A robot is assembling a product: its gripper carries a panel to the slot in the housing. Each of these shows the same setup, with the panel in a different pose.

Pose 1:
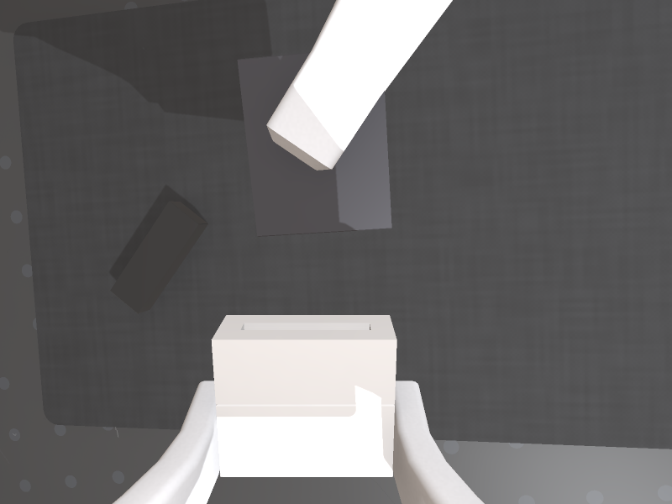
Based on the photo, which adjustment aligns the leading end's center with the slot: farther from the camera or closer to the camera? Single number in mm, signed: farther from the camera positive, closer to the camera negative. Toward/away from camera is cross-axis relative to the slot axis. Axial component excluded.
1.3
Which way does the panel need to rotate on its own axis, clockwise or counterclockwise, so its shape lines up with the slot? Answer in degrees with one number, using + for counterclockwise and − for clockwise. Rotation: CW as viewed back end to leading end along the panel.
5
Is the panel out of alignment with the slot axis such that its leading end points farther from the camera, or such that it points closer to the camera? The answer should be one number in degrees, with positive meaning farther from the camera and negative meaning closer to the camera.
-2
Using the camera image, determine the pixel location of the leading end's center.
[324, 231]
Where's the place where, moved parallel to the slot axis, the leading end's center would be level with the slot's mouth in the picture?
[325, 328]
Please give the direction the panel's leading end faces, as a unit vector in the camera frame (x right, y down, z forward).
[0.08, 0.97, 0.21]

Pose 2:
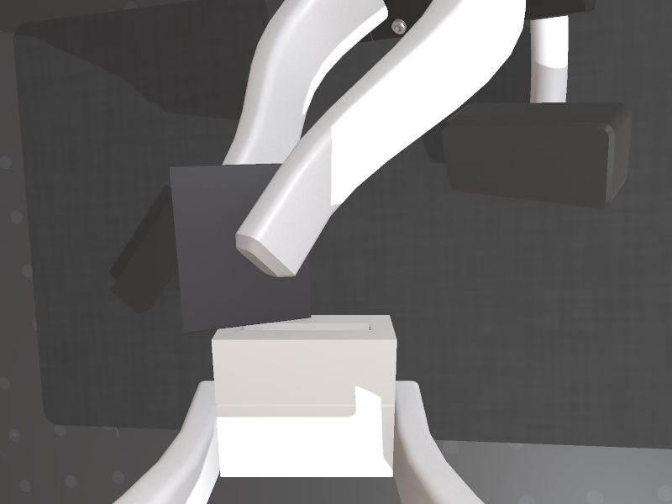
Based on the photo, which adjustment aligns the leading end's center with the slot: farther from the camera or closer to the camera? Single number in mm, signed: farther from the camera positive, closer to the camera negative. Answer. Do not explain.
-2.9
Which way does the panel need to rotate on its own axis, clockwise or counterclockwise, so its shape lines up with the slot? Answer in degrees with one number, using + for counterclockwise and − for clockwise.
-17
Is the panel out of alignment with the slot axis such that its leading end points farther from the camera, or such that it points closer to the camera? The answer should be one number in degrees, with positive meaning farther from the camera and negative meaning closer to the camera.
-4
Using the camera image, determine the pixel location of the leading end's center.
[248, 323]
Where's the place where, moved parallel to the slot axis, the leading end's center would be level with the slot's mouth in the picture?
[249, 324]
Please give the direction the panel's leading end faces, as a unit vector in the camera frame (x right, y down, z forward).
[0.03, 0.98, 0.18]

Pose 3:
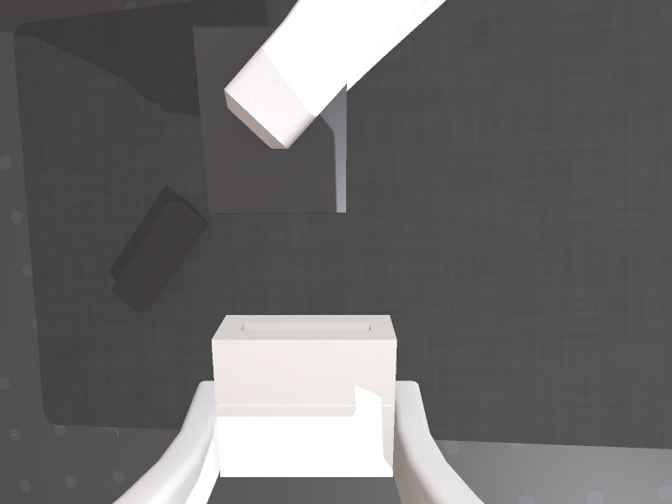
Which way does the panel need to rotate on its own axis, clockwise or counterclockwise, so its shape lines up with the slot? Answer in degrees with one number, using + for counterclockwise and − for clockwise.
-2
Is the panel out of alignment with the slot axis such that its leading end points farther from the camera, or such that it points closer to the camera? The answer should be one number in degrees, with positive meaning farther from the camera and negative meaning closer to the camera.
5
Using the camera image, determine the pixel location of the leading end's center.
[278, 211]
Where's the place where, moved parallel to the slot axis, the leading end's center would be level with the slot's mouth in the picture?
[281, 327]
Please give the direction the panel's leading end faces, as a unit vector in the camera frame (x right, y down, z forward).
[0.00, 0.94, 0.33]

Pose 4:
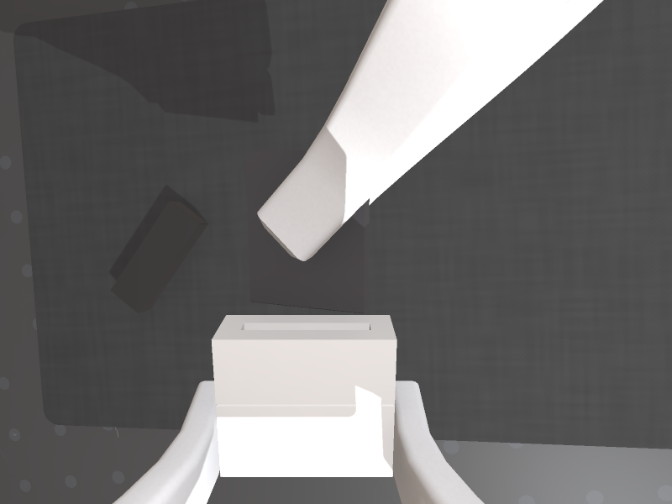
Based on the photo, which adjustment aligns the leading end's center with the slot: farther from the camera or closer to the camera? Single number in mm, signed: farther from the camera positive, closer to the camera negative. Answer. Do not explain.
-4.8
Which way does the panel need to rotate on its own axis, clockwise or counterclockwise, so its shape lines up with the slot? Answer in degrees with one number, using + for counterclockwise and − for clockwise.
20
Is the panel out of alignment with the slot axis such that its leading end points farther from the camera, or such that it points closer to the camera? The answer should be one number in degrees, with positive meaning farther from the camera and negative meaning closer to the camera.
-4
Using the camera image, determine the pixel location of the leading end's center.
[307, 305]
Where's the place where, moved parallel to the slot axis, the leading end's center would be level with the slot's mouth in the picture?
[307, 318]
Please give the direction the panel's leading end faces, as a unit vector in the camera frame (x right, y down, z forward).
[0.00, 0.99, 0.17]

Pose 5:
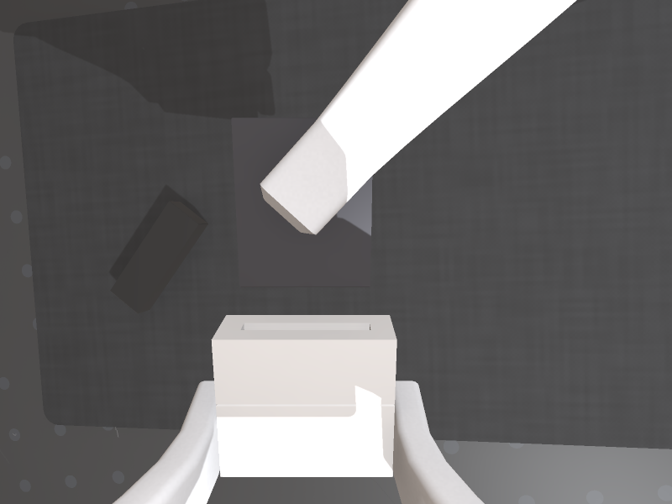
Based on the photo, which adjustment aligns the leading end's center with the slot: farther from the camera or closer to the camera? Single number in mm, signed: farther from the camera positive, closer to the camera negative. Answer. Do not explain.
0.0
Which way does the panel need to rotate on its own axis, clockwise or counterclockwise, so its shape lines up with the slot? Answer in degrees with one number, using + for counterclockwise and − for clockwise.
0
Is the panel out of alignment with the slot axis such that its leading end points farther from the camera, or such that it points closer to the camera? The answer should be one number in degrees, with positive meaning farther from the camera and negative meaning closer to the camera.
0
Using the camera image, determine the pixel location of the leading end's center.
[305, 285]
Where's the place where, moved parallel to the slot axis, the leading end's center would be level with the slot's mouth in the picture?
[306, 326]
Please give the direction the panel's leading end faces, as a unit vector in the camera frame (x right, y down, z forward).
[0.00, 0.97, 0.24]
